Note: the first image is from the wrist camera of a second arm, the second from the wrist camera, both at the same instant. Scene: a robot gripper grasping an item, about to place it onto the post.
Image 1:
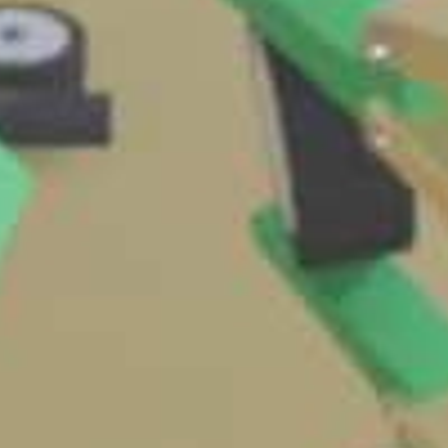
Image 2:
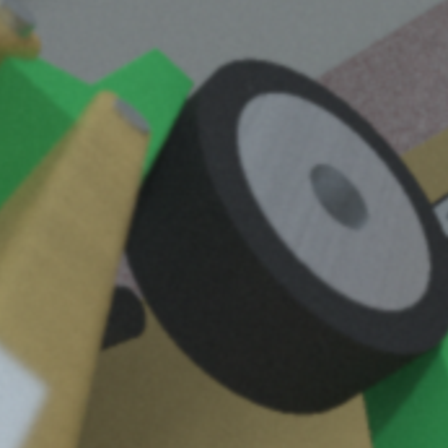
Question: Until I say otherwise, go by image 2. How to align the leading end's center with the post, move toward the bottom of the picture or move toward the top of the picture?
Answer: up

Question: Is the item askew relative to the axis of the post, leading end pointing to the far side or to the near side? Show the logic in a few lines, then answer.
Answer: If it were straight, the item would be seen about 58° from end-on
It's seen about 54° from end-on
Its back end leans 58 - 54 = 4° to the near side, so its leading end points to the far side
=> far side

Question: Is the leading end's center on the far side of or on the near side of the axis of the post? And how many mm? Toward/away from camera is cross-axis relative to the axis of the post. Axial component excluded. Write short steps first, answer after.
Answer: Image 2: leading end at x=251, y=268, post at x=126, y=311
Image 1: leading end at x=272, y=132, post at x=110, y=120
Let g be the gap along the axis, d the offset away from image 2's camera, and s the offset downward in image 2
s ≈ 1.3 mm
In image 2 it looks 20.1 mm out along the axis: 0.76 g + 0.65 d = 20.1
In image 1 it looks 28.5 mm out along the axis: 1.0 g - 0.08 d - 0.02 s = 28.5
Solving: g = 28.3 mm, d = -2.2 mm
=> near side, 2.2 mm

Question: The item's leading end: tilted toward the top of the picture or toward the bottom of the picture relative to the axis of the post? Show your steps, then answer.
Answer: Leading end at x=251, y=268
10 mm back along its center line: x=294, y=233
If it were straight, that would be at x=304, y=245
The difference has a component of 14.9 px toward the top of the picture
At about 6.76 px/mm, that's 14.9 / 6.76 = 2.2 mm
Its back end leans asin(2.2 / 10) = 13° that way, so its leading end points toward the bottom of the picture
=> down
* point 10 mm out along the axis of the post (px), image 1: x=167, y=121
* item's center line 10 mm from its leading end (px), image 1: x=328, y=122
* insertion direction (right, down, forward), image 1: [-1.00, -0.01, -0.07]
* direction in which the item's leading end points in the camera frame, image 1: [-0.98, 0.18, 0.06]
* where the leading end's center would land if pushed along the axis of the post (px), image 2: x=122, y=321
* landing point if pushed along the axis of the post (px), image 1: x=110, y=130

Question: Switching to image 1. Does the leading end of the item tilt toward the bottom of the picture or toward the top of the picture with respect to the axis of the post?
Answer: down

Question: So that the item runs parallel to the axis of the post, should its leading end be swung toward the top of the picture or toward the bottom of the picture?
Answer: up
